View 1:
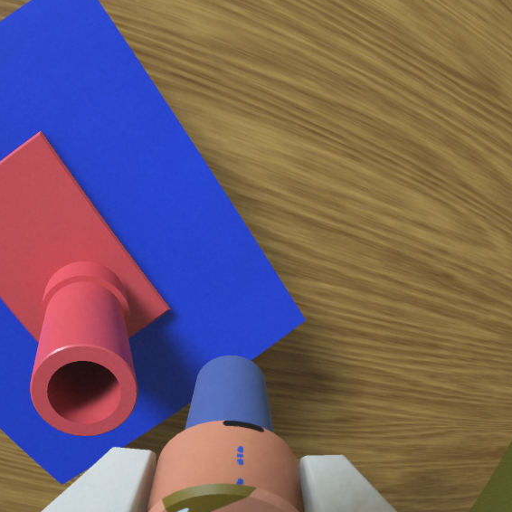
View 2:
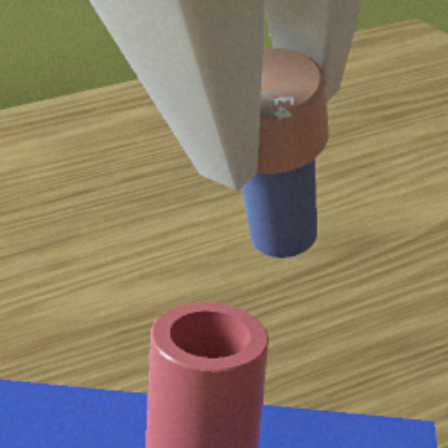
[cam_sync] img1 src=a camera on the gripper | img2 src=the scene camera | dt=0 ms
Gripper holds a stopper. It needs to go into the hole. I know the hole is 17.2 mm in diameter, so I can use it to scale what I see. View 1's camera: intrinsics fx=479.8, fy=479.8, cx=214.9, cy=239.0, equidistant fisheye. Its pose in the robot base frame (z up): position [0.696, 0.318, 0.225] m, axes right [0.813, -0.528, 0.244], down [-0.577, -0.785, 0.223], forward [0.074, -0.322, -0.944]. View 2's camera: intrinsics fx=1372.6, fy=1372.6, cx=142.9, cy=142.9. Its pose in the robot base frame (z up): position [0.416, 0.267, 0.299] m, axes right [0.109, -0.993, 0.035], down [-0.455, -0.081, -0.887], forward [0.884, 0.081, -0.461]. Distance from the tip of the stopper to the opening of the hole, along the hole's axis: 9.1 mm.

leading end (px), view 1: (230, 385)
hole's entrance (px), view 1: (84, 393)
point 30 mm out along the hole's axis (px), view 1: (85, 478)
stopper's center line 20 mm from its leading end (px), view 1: (228, 441)
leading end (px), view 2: (283, 233)
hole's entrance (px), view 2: (209, 334)
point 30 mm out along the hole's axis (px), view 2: (218, 213)
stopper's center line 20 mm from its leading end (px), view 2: (277, 169)
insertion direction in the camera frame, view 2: [-0.03, 0.89, 0.46]
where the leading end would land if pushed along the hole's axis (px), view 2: (280, 267)
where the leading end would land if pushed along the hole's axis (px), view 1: (220, 366)

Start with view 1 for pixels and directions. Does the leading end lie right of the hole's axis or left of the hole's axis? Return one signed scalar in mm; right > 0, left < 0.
+32.5

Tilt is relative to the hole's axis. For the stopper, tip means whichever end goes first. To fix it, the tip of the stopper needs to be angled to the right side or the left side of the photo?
It needs to be angled to the left side.

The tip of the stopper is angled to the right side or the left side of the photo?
It is angled to the right side.

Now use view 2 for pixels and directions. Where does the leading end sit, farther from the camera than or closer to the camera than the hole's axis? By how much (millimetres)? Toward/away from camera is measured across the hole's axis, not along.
29.2 mm farther

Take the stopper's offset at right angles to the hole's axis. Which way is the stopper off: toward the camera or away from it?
Away from the camera, 29.2 mm.

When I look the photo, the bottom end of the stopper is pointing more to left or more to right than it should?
right

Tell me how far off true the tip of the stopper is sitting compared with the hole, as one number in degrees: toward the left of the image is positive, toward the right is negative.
-8°

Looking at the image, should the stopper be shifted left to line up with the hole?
Yes

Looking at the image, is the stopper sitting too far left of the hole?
No
